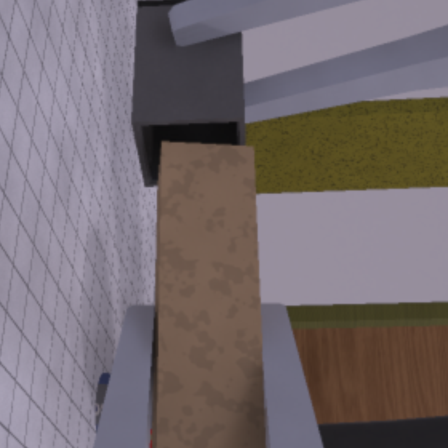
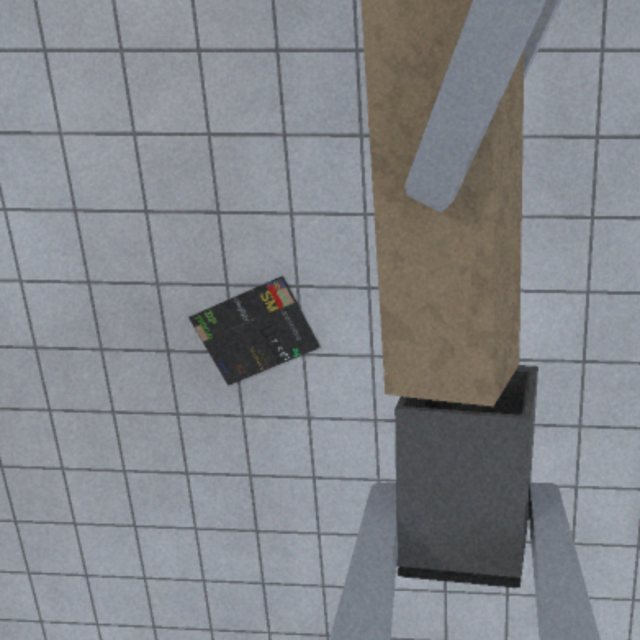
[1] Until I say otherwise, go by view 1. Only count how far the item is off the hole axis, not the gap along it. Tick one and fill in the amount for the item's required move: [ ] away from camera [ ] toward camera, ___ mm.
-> Toward camera, 3 mm

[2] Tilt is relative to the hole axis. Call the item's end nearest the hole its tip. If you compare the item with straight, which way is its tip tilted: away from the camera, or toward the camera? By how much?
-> Toward the camera, 2 degrees

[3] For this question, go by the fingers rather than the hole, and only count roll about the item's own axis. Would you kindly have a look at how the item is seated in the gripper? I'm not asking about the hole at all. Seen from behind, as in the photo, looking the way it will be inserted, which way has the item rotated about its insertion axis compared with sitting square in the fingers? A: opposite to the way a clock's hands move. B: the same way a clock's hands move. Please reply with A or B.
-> B

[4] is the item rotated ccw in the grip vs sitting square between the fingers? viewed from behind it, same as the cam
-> no

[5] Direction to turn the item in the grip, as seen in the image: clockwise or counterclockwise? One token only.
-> counterclockwise

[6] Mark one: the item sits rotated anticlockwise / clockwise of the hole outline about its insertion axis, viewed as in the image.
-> clockwise

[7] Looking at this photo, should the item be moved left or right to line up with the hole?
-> It should be moved left.

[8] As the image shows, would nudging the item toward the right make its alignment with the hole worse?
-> Yes

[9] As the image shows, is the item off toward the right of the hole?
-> Yes
